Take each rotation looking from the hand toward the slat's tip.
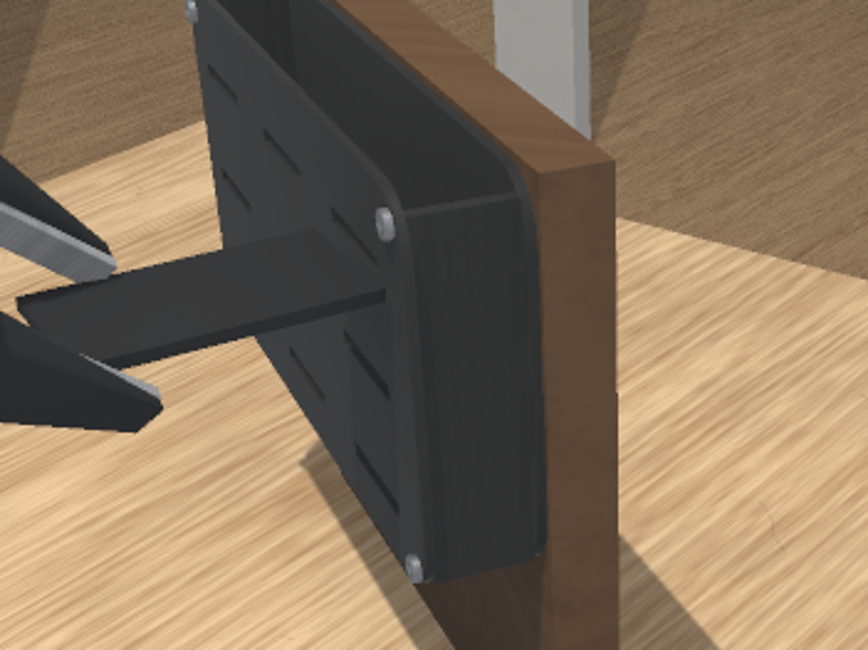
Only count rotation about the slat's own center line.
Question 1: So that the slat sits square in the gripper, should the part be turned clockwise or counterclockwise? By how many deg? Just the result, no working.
22° clockwise
